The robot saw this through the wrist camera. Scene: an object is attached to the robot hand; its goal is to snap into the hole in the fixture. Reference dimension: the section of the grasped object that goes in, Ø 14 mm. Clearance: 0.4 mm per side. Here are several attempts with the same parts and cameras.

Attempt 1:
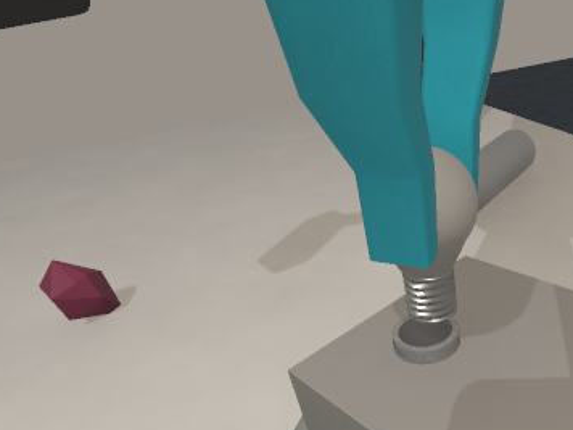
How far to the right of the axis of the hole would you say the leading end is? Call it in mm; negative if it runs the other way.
+3

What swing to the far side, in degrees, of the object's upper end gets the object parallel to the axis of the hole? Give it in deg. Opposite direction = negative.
0

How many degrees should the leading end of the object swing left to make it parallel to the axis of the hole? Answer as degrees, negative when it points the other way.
0

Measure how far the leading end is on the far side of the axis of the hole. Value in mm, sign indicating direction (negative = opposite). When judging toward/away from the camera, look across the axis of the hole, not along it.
+4

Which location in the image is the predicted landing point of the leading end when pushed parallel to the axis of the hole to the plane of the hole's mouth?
(433, 319)

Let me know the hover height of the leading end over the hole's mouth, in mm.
3 mm

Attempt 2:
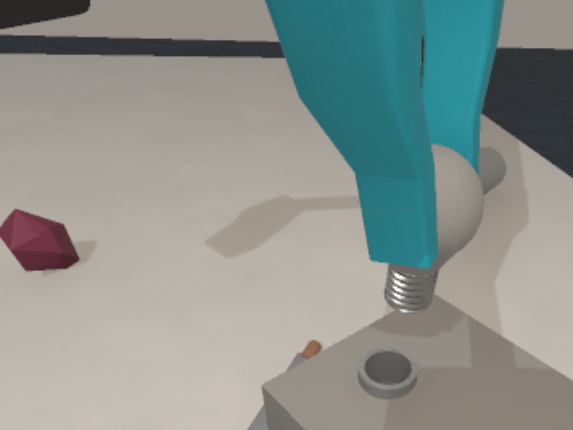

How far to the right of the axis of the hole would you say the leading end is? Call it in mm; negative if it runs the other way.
+4

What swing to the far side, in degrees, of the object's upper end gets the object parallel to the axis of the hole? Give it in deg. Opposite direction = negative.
+5

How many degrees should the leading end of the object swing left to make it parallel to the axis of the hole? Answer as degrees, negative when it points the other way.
-4

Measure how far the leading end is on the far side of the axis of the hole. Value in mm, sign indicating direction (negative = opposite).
+1

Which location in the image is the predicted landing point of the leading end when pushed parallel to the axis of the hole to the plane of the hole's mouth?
(401, 366)

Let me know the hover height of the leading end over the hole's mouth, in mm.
27 mm

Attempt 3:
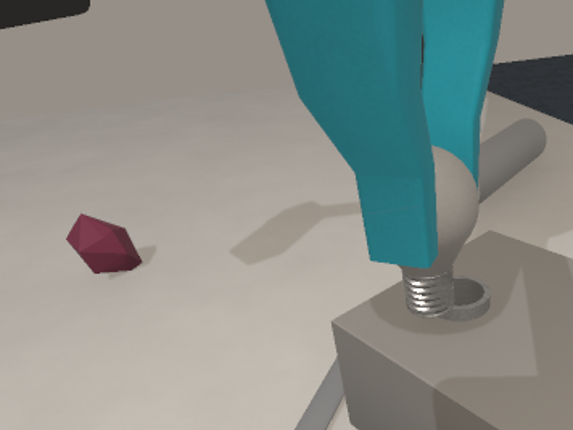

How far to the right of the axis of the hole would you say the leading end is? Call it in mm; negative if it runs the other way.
-8

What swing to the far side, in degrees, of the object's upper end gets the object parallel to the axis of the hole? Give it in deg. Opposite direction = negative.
+5

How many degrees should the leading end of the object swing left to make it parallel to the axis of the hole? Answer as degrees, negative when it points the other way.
+2

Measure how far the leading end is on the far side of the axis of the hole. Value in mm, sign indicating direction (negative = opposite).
-9

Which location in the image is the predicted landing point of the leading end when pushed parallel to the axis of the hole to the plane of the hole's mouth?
(430, 308)

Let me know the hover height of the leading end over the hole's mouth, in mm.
2 mm

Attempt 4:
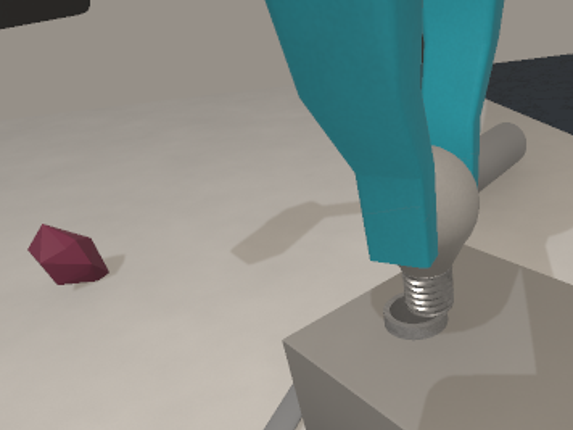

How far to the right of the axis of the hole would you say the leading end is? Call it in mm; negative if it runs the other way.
+4

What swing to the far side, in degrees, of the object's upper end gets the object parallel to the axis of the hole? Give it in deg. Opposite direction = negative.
+5

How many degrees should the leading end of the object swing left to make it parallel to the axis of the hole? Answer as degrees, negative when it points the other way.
+2

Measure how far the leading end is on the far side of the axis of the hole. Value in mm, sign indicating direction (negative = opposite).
-1

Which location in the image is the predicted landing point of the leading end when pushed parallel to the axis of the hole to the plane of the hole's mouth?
(430, 309)

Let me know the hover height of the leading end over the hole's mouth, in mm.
2 mm

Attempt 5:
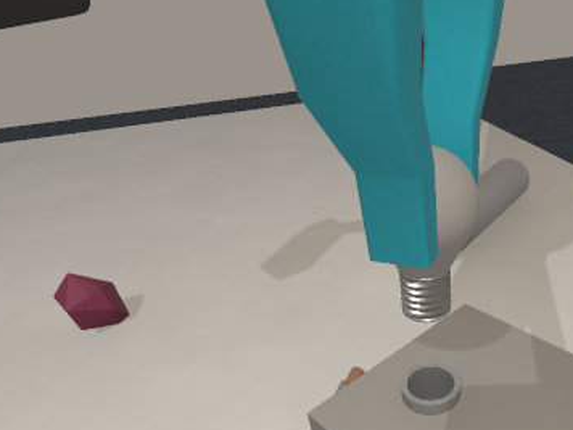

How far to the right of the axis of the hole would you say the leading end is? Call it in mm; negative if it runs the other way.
0

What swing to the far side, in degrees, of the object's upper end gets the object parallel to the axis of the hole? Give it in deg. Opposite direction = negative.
0

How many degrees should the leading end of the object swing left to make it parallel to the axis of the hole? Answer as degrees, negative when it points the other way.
0

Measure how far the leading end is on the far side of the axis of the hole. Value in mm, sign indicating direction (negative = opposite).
0

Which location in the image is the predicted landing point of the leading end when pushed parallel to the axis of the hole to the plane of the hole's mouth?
(430, 383)

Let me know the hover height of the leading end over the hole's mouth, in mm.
28 mm

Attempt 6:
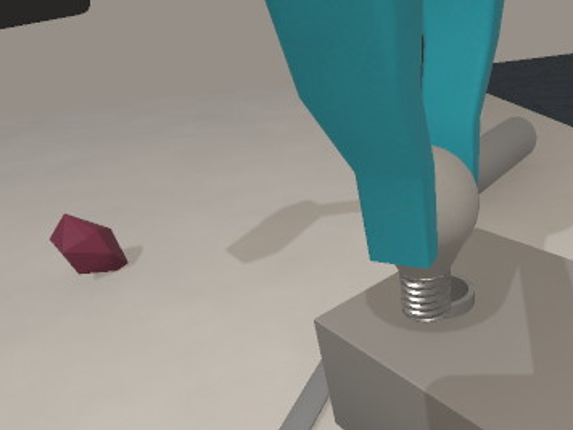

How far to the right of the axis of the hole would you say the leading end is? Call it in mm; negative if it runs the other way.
-5

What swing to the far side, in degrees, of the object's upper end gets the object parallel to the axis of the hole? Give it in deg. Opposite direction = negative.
0

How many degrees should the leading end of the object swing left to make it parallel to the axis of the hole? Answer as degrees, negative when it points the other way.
0

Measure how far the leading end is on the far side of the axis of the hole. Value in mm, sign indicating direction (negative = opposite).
-10

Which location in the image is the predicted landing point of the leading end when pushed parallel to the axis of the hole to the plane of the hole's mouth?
(426, 309)

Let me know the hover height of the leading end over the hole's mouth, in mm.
0 mm

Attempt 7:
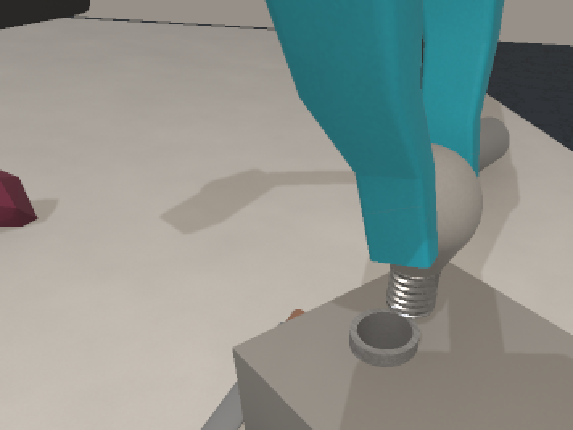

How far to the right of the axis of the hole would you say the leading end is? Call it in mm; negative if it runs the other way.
+6

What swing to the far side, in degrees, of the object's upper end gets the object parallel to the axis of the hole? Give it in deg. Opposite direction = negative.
0

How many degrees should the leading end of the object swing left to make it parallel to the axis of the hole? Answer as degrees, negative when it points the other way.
0

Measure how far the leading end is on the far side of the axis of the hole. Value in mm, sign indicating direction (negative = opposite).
+10

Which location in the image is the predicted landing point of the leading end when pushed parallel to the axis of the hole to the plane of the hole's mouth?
(409, 308)

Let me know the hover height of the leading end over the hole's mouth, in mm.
1 mm

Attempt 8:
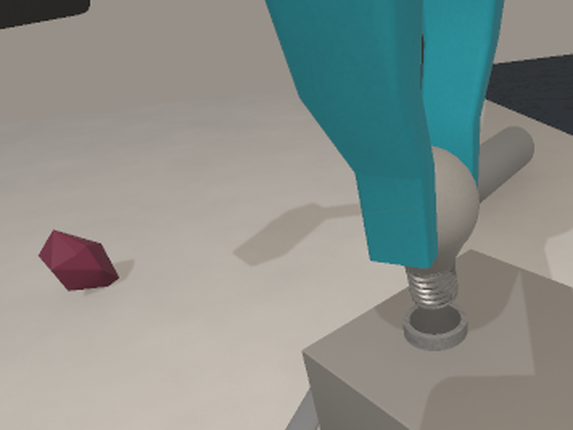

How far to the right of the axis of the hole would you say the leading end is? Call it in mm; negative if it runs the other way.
0

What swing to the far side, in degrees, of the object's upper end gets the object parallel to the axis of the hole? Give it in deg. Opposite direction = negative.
+12

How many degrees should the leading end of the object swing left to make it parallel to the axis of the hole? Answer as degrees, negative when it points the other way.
+4

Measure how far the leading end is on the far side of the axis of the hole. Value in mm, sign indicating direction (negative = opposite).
+5

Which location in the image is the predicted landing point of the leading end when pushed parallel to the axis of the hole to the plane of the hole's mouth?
(435, 309)

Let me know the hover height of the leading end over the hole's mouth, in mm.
6 mm
